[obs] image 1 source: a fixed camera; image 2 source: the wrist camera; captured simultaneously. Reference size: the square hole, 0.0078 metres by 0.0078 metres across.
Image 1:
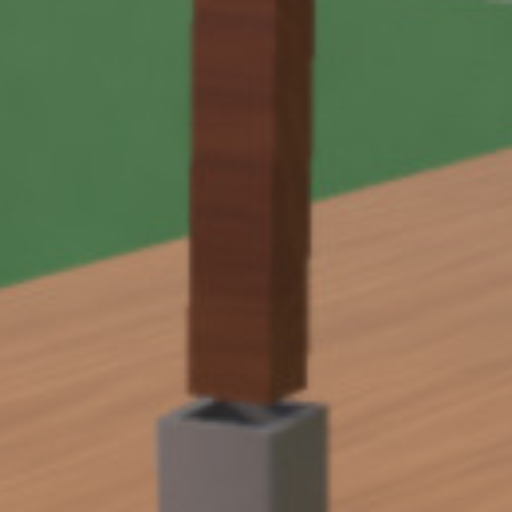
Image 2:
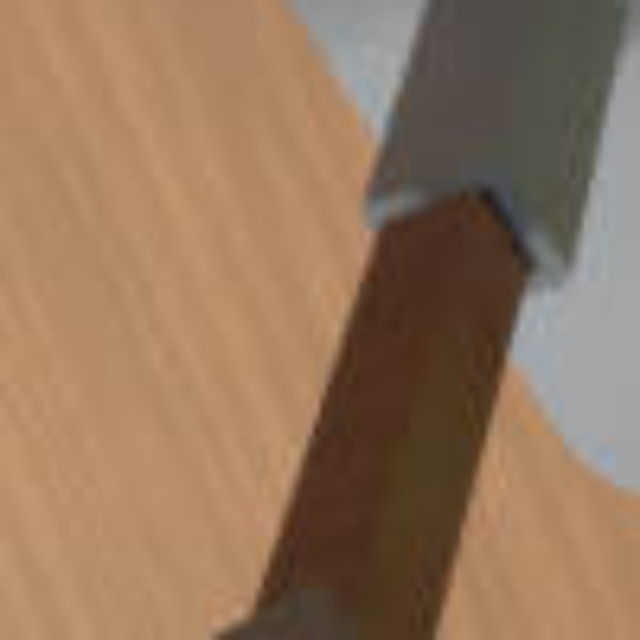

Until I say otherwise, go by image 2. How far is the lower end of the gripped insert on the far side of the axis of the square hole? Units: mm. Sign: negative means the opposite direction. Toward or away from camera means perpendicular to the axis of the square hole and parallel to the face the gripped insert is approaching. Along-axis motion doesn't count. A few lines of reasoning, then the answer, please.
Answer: Image 2: tip at (455, 246), square hole at (464, 244)
Image 1: tip at (247, 392), square hole at (242, 412)
Let g be the gap along the axis, d the offset away from image 2's camera, and s the offset to the right in image 2
s ≈ -0.6 mm
In image 2 it looks 0.3 mm out along the axis: 0.58 g + 0.81 d = 0.3
In image 1 it looks 1.7 mm out along the axis: 0.97 g - 0.1 d - 0.22 s = 1.7
Solving: g = 1.5 mm, d = -0.7 mm
Answer: -0.7

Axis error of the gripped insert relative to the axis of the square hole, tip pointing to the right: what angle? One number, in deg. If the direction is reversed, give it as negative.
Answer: 1

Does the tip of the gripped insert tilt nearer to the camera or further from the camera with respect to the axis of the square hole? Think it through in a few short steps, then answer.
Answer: Tip at (455, 246)
30 mm back along its center line: (379, 505)
If it were straight, that would be at (381, 519)
The difference has a component of 12.7 px nearer to the camera
At about 12.39 px/mm, that's 12.7 / 12.39 = 1.0 mm
Its back end leans asin(1.0 / 30) = 2° that way, so its tip points further from the camera
Answer: further
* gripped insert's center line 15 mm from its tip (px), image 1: (250, 215)
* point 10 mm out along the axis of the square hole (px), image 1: (241, 295)
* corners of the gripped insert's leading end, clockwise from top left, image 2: (381, 221), (478, 186), (529, 272), (432, 305)
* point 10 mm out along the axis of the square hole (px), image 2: (442, 328)
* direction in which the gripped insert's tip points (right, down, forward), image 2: [0.33, -0.49, 0.81]
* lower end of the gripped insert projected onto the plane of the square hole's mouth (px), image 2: (458, 234)
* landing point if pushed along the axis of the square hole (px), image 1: (247, 410)
